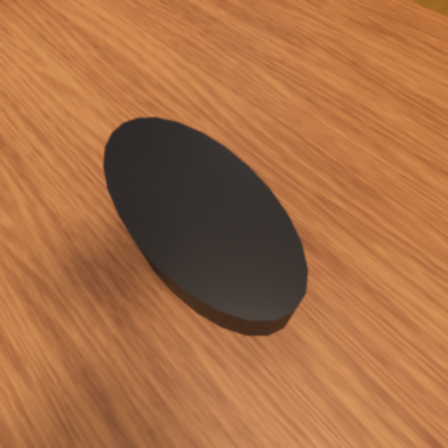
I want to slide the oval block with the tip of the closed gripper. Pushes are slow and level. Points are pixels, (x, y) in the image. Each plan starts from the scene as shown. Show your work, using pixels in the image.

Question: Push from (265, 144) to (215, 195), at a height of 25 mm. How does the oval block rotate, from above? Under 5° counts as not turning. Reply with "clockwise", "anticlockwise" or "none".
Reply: Center of mass: (198, 219)
The line of the push goes through the center of mass.
That leaves almost no lever to turn it.
Answer: none

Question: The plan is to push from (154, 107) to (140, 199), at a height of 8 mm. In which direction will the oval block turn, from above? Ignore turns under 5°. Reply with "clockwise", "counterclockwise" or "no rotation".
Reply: Center of mass: (198, 219)
Looking along the push, its line passes 39 mm right of the center of mass.
Pushing on the right turns it counterclockwise.
Answer: counterclockwise

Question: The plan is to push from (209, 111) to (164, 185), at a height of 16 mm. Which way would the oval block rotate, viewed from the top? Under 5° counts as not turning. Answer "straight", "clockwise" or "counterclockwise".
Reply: Center of mass: (198, 219)
Looking along the push, its line passes 30 mm right of the center of mass.
Pushing on the right turns it counterclockwise.
Answer: counterclockwise

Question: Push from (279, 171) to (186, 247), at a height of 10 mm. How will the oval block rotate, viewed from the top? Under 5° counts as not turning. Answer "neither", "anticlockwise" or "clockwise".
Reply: Center of mass: (198, 219)
Looking along the push, its line passes 5 mm left of the center of mass.
Pushing on the left turns it clockwise.
Answer: clockwise

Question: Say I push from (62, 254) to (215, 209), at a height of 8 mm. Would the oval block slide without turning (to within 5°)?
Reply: Center of mass: (198, 219)
Looking along the push, its line passes 9 mm left of the center of mass.
Pushing on the left turns it clockwise.
Answer: No.
